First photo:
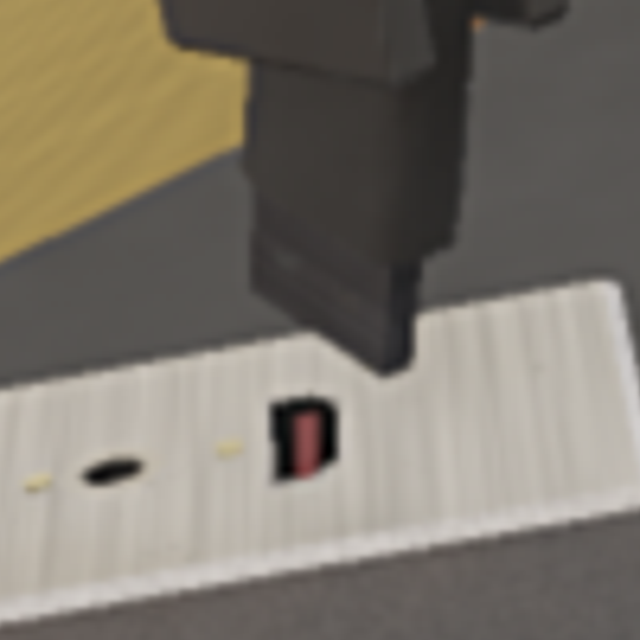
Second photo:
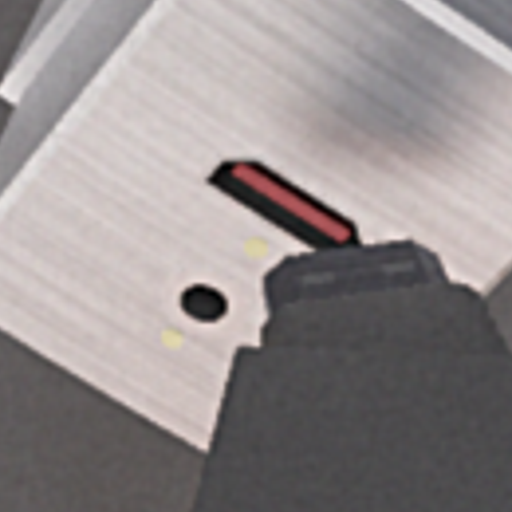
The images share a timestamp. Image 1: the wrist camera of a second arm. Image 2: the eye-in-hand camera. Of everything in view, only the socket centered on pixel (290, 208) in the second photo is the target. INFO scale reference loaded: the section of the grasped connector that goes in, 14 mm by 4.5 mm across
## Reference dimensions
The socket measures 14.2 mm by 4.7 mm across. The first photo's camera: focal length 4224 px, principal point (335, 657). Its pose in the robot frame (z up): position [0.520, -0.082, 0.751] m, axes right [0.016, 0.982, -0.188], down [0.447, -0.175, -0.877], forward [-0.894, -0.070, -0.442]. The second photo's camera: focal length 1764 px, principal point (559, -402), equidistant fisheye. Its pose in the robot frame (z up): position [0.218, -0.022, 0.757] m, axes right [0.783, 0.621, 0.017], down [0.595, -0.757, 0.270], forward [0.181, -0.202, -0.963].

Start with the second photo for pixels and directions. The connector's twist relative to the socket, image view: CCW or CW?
CCW
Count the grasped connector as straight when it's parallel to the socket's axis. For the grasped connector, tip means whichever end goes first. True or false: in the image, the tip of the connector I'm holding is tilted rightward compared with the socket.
False
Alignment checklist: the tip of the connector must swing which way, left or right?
right
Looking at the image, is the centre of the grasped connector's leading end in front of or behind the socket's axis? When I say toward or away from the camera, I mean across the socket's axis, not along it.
in front
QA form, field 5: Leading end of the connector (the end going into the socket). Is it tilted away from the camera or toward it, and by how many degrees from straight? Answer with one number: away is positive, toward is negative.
9°
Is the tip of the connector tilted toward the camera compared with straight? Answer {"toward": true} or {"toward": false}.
{"toward": false}
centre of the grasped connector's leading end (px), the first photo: (339, 327)
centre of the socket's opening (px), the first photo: (304, 437)
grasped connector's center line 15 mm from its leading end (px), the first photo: (354, 127)
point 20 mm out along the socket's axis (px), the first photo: (246, 165)
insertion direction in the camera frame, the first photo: [0.19, 0.88, 0.44]
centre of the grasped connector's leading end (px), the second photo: (349, 269)
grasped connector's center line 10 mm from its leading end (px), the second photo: (375, 337)
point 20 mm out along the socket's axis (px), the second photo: (260, 362)
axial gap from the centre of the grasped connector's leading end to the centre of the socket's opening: 9.1 mm
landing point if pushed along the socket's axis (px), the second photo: (359, 202)
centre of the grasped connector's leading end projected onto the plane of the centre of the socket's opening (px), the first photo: (365, 450)
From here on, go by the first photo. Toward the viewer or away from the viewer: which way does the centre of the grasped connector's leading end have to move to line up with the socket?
away
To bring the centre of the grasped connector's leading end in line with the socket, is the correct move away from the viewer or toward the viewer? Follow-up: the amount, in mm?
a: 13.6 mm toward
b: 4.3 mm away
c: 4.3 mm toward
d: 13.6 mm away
b
